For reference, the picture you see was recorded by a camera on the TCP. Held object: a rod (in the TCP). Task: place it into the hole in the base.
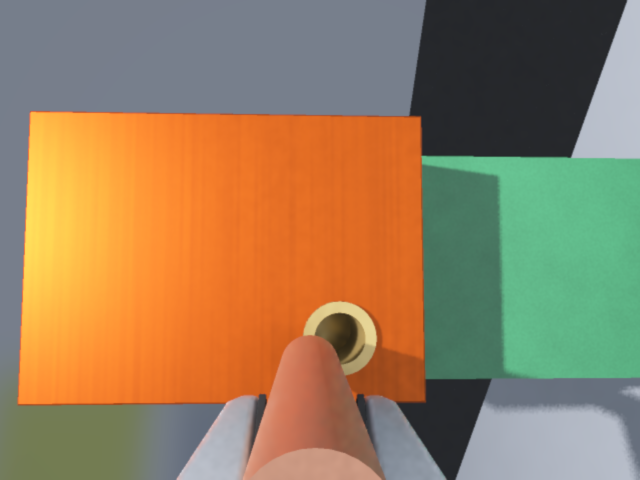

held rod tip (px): [309, 363]
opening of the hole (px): [339, 338]
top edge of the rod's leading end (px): [309, 335]
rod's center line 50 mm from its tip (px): [313, 465]
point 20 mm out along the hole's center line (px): [351, 348]
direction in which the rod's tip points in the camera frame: [-0.01, 0.05, 1.00]
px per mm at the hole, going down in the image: 5.2
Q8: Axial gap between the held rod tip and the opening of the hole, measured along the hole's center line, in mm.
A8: Hard to tell when looking along the axis: about 10 to 21 mm. A look from the side would help.
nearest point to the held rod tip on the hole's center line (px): [346, 344]
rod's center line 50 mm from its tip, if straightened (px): [334, 444]
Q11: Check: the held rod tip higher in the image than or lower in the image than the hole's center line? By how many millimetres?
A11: lower, 3.3 mm
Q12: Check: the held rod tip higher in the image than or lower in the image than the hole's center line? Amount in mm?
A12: lower, 3.3 mm
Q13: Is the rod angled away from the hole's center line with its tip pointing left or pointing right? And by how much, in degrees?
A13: right, 2°
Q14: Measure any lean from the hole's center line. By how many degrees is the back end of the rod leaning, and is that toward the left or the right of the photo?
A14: 2°, toward the left.
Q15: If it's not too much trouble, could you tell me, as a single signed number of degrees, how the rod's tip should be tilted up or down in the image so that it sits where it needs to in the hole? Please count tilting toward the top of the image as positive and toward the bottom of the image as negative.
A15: -2°
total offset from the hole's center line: 7.1 mm
